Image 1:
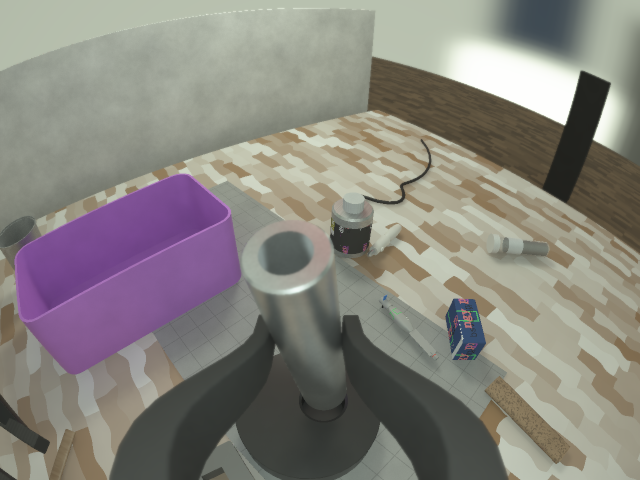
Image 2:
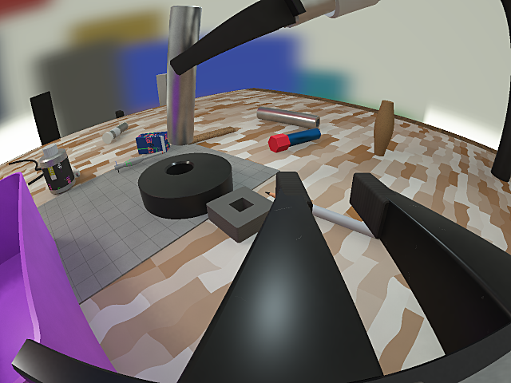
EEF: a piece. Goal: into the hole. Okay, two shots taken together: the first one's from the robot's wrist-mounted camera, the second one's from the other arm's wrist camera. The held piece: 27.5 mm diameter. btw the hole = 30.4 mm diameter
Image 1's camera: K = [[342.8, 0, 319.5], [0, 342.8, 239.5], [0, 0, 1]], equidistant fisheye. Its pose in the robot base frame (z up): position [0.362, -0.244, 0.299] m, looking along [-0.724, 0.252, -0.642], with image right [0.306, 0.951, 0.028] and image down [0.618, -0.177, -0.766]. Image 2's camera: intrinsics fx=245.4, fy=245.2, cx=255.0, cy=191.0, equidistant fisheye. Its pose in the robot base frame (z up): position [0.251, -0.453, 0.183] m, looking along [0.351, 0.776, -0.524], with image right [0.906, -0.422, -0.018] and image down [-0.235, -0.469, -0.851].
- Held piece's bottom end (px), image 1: (324, 389)
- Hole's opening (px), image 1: (323, 400)
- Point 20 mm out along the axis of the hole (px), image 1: (324, 388)
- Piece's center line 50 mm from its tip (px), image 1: (315, 359)
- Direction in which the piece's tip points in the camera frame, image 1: [0.09, 0.66, 0.74]
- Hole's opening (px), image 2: (179, 167)
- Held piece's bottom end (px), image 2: (180, 139)
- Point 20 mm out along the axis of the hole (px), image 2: (176, 150)
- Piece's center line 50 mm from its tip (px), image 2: (180, 92)
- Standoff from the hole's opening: 32.3 mm
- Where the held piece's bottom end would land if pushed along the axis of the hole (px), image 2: (184, 167)
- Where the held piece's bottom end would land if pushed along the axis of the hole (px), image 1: (322, 408)
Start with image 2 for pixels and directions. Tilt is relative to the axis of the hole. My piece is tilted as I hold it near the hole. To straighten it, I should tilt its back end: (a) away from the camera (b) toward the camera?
a
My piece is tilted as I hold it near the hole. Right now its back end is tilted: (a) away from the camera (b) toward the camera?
b
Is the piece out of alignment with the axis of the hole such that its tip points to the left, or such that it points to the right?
Left
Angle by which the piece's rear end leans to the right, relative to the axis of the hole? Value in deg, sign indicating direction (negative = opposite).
7
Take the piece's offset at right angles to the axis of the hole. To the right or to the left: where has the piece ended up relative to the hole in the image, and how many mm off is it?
To the right, 6.0 mm
